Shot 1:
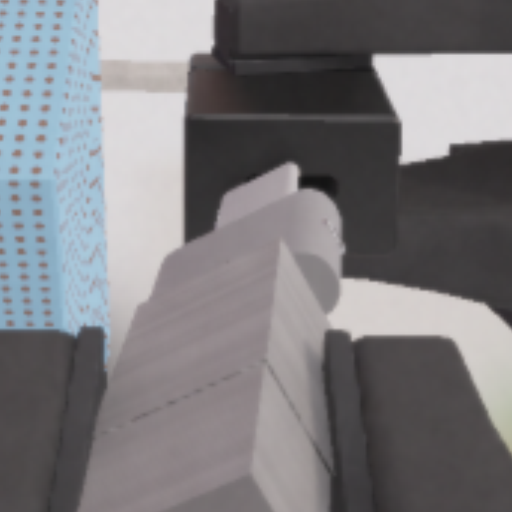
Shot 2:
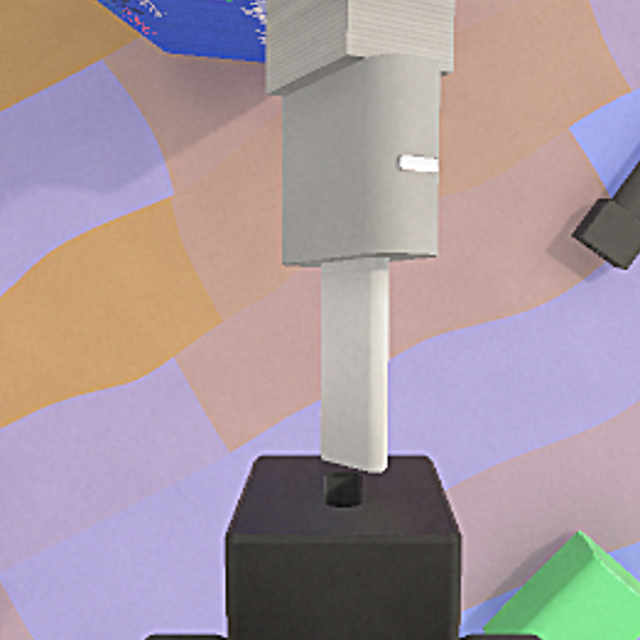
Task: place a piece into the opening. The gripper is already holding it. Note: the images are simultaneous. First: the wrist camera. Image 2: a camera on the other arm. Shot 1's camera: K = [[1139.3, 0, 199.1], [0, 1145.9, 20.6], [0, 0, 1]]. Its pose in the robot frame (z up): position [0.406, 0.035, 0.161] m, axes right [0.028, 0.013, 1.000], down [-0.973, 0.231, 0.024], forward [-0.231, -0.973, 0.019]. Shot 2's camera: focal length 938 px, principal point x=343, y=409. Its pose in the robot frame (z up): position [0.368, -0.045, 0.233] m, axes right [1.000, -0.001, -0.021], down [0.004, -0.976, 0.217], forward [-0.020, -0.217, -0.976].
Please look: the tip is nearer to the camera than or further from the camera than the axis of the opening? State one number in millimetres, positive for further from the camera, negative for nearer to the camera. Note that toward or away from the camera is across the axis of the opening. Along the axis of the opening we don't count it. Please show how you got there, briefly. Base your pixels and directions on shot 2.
Shot 2: tip at x=352, y=464, opening at x=343, y=488
Shot 1: tip at x=260, y=184, opening at x=291, y=187
Let g be the gap along the axis, d the offset away from shot 2's camera, and s the offset to the right in shot 2
s ≈ 0.6 mm
In shot 2 it looks 1.7 mm out along the axis: 0.96 g + 0.27 d = 1.7
In shot 1 it looks -2.7 mm across the axis (right is positive): -0.98 d + 0.18 s = -2.7
Solving: g = 1.0 mm, d = 2.9 mm
Final answer: 2.9

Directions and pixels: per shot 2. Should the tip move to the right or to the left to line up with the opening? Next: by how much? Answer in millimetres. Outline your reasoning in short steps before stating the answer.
Tip at x=352, y=464, opening at x=343, y=488
Gap along the axis ≈ 0.9 mm
Pushed straight in, it lands at x=352, y=477
Its miss has a component of 8.7 px to the right
Scale that way ≈ 14.52 px/mm
Offset = 8.7 / 14.52 = 0.6 mm
Final answer: left, 0.6 mm

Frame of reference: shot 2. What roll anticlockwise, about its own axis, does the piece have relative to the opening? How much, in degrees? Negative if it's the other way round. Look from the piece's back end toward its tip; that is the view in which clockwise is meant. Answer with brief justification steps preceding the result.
Across its tip, its midline runs from x=343, y=465 to x=360, y=463
Matched to the opening, that would run from x=341, y=464 to x=362, y=464
So it's rolled about 30° anticlockwise
Final answer: 30

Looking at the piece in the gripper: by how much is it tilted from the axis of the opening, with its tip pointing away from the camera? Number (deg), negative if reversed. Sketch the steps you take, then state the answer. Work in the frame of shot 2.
If it were straight, the piece would be seen about 76° from end-on
It's seen about 82° from end-on
Its back end leans 82 - 76 = 6° further from the camera, so its tip points nearer to the camera
Final answer: -6

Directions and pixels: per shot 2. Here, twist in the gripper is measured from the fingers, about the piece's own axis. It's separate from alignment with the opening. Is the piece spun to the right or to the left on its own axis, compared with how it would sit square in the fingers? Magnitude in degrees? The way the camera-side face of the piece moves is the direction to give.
right, 30°
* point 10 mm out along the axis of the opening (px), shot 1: x=298, y=231
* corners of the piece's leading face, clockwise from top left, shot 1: x=220, y=195, x=293, y=159, x=301, y=173, x=228, y=208
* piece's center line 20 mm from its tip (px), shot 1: x=242, y=280
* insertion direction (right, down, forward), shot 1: [0.02, -0.23, 0.97]
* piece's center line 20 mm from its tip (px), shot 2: x=354, y=174
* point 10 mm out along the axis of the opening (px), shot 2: x=343, y=340
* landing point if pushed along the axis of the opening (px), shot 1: x=260, y=180

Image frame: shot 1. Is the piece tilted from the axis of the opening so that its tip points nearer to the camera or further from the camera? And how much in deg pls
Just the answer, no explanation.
further, 1°
